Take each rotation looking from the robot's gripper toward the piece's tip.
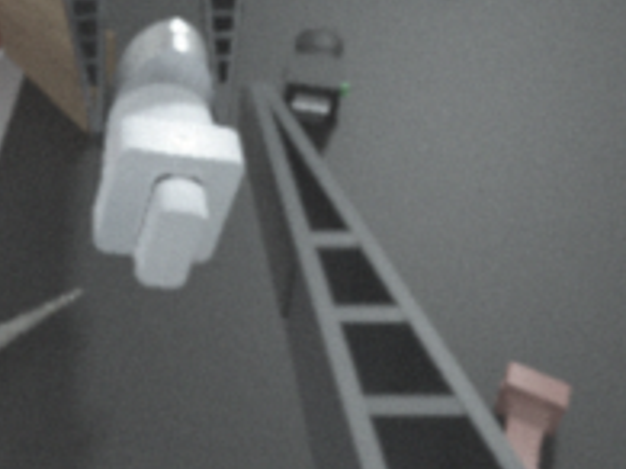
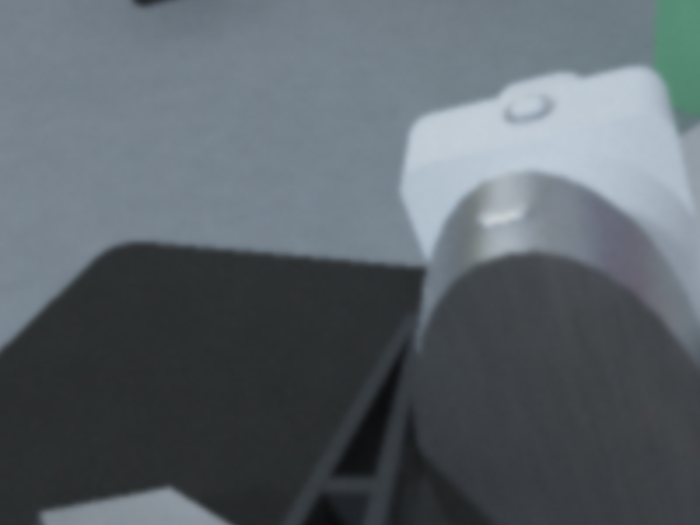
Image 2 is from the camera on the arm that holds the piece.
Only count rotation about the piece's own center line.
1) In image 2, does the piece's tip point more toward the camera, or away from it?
away

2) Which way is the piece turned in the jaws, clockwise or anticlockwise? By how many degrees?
anticlockwise, 14°

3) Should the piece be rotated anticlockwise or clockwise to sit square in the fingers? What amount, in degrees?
clockwise, 14°
